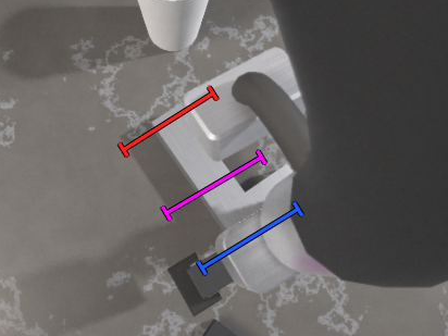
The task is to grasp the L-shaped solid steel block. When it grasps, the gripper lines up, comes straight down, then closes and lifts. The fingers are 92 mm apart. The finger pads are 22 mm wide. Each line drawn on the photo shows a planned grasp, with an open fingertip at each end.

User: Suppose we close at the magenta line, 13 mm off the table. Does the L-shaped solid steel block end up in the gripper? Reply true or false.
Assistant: true
